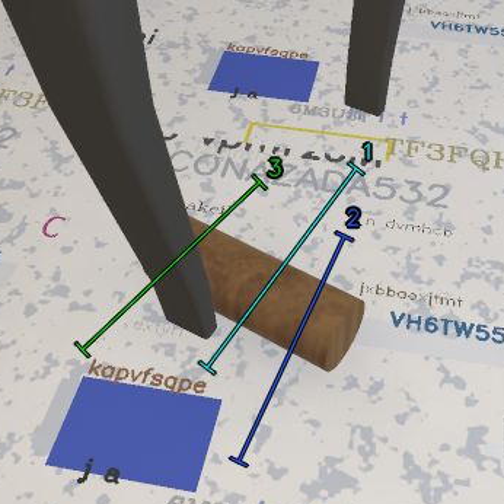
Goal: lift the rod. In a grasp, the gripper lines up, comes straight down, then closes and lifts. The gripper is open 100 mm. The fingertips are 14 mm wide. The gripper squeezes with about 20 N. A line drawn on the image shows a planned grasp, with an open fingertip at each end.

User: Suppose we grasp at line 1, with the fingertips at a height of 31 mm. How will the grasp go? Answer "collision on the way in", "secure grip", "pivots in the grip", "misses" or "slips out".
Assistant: misses
